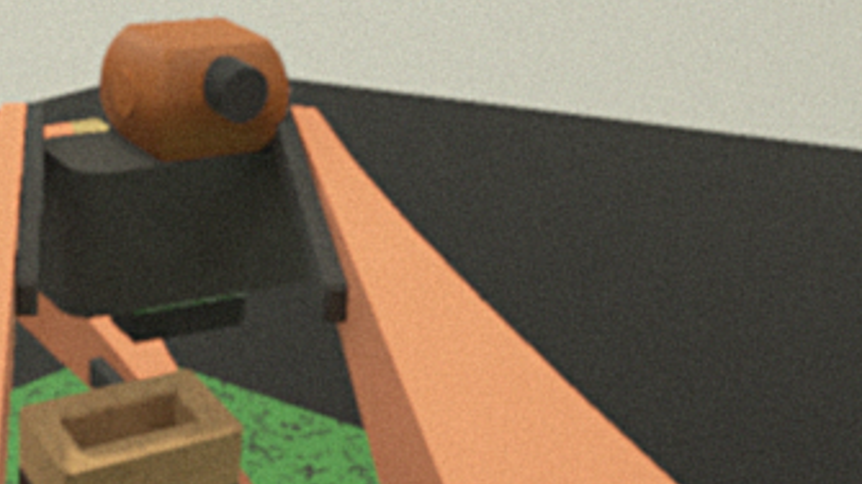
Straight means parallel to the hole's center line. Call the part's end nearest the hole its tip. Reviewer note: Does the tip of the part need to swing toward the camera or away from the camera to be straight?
The tip needs to swing 4° away from the camera.

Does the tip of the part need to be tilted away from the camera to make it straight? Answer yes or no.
yes

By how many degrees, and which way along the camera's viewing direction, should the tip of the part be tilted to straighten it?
4° away from the camera

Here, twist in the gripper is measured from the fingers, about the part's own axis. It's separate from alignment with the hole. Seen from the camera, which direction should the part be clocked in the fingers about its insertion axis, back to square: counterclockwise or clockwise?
clockwise

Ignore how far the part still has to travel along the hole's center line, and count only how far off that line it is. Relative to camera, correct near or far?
Near

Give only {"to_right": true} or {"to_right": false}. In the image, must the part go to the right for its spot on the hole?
{"to_right": false}

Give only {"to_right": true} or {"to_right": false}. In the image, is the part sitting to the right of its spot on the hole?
{"to_right": true}

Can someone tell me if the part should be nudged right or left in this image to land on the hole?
It should be nudged left.
